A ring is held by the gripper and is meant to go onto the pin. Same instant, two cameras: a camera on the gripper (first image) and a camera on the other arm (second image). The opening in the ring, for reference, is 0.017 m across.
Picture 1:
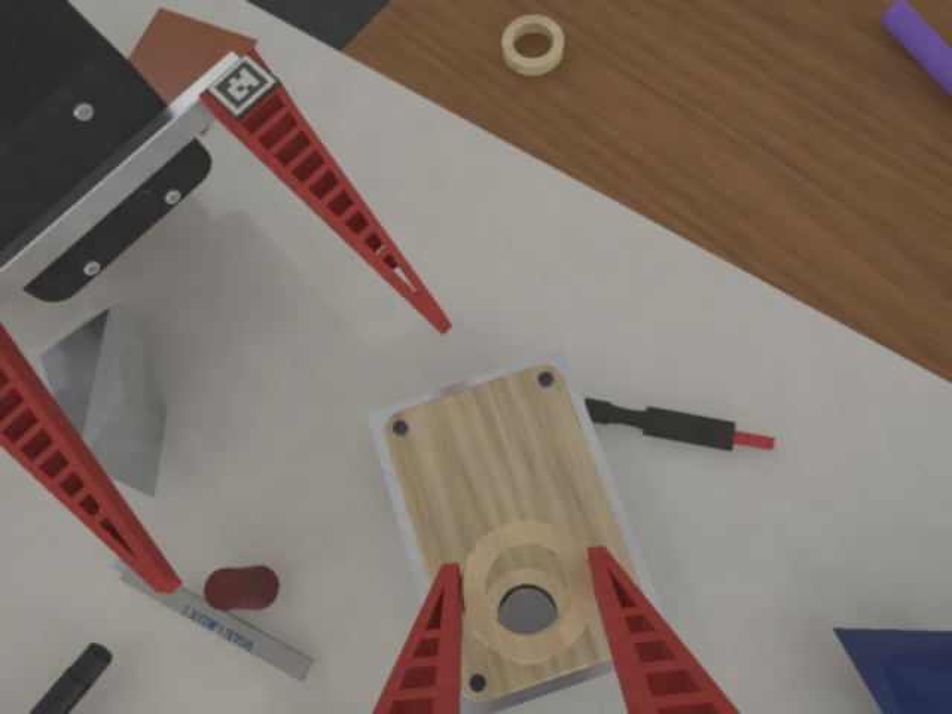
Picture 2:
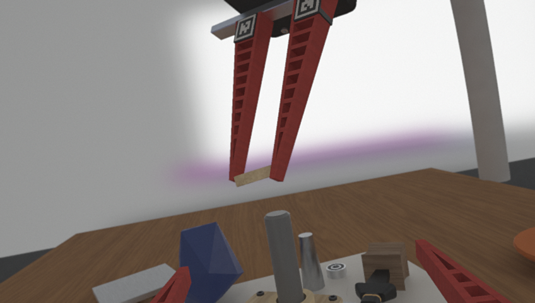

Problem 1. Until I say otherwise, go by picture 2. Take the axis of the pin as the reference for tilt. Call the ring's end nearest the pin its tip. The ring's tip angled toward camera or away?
toward
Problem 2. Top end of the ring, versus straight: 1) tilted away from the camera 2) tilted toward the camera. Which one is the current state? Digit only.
1
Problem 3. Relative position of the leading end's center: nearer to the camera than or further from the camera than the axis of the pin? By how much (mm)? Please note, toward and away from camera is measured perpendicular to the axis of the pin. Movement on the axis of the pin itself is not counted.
nearer, 6.0 mm
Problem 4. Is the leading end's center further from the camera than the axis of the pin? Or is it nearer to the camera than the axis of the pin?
nearer
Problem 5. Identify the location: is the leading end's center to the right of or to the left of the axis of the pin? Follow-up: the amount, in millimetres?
left, 5.6 mm
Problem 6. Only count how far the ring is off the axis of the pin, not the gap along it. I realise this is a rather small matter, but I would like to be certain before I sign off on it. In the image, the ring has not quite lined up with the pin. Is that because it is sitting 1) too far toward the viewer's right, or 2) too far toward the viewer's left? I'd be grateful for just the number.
2
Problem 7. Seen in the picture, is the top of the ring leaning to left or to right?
left
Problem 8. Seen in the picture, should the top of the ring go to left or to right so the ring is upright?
right
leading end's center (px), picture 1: [524, 588]
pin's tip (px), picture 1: [528, 626]
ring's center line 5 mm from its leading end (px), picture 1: [529, 589]
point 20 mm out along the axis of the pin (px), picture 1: [528, 632]
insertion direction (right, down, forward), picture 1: [0.06, 0.27, 0.96]
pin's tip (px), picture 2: [276, 213]
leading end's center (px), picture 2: [260, 179]
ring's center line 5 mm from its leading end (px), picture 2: [257, 170]
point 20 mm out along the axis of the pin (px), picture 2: [270, 177]
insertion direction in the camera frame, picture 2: [0.17, 0.98, 0.08]
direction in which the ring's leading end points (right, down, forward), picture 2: [0.30, 0.95, -0.05]
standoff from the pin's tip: 20.4 mm
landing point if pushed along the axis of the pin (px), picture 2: [266, 217]
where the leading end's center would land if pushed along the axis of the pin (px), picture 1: [524, 587]
